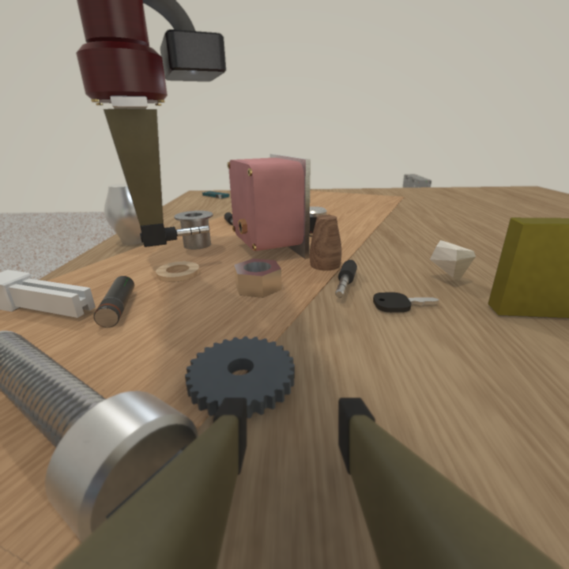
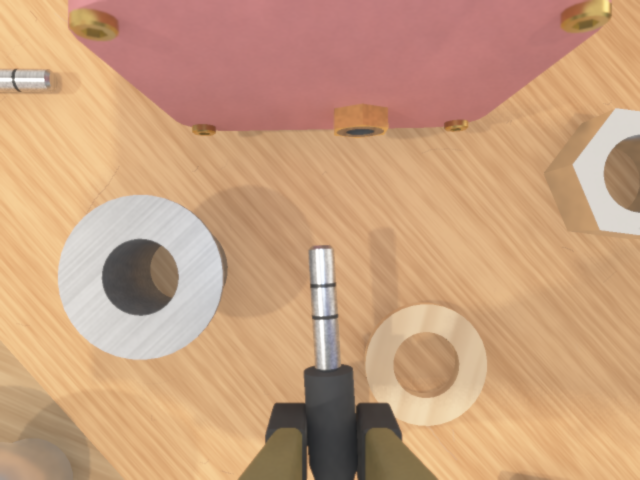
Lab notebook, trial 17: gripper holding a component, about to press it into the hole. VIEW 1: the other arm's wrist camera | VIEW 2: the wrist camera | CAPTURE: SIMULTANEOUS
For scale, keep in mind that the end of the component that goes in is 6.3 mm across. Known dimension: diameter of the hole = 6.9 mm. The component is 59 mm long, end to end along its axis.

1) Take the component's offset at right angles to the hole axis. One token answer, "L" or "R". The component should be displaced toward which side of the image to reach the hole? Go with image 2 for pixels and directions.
R
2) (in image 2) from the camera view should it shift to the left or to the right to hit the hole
to the right
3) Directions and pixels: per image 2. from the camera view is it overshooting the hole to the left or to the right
to the left
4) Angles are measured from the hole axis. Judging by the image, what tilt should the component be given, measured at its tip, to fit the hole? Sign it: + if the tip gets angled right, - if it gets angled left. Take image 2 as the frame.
2°
